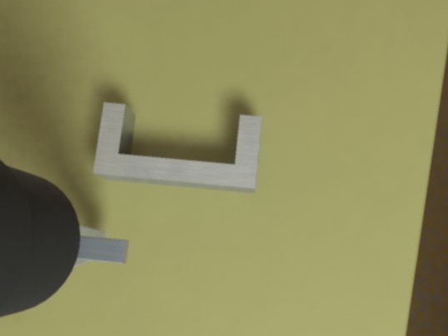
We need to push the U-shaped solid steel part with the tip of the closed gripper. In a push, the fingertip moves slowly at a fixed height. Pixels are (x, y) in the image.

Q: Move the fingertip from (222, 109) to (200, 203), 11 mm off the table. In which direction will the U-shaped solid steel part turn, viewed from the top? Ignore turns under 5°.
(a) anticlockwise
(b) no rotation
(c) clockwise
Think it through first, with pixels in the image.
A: In the image, it goes mostly down.
The center of mass is at (180, 159).
The push's line passes right of the center of mass.
Pushing down, right of the center of mass, turns it clockwise.
Answer: c
